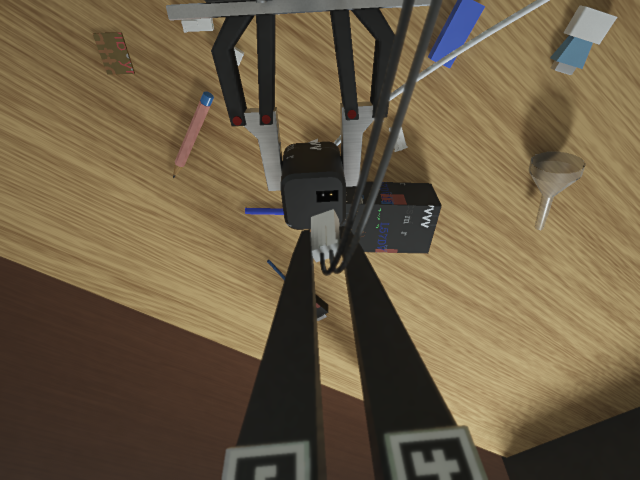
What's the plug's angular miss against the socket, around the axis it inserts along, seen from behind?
21 degrees counterclockwise
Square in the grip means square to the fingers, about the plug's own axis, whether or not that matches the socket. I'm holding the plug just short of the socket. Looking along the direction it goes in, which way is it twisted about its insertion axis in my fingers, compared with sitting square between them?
Counterclockwise
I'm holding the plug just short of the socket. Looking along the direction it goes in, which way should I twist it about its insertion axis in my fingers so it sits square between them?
Clockwise
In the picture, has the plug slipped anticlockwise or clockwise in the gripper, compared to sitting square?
anticlockwise
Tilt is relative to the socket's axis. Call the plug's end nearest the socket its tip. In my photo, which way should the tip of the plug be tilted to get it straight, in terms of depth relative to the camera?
Away from the camera
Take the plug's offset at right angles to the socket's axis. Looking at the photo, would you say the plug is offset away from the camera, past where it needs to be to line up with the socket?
No
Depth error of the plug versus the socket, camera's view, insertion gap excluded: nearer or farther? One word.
nearer
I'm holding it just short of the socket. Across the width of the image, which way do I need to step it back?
To the right.
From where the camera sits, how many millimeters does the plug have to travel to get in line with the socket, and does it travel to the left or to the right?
2.1 mm, to the right
